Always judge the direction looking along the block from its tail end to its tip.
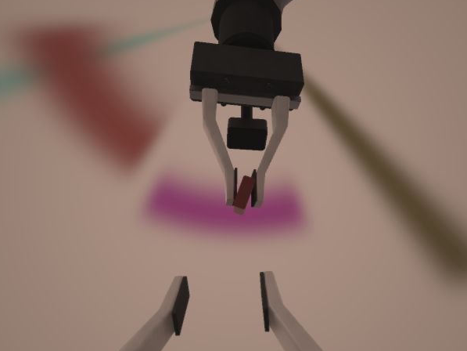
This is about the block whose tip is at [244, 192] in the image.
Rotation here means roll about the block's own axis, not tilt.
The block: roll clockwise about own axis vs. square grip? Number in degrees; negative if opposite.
-16.6
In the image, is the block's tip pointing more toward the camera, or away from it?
Toward
